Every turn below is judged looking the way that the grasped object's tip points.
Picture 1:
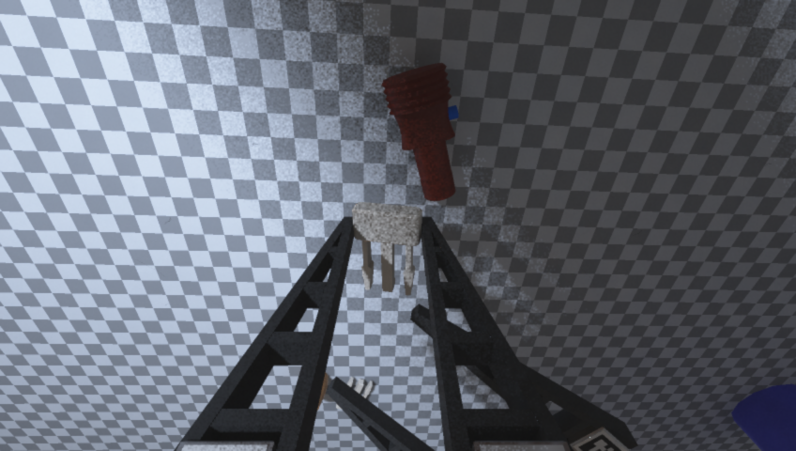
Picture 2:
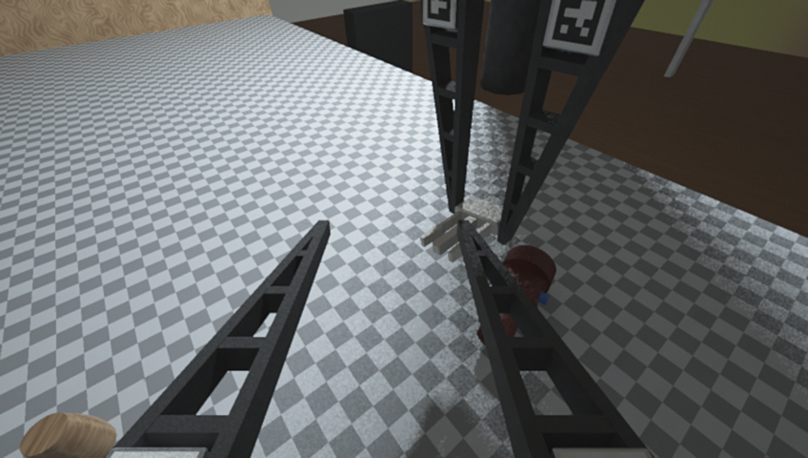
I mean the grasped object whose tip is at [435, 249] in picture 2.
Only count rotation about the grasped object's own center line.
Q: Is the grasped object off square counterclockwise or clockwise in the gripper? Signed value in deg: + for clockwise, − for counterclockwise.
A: +11

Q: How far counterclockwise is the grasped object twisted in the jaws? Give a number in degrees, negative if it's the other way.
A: -11
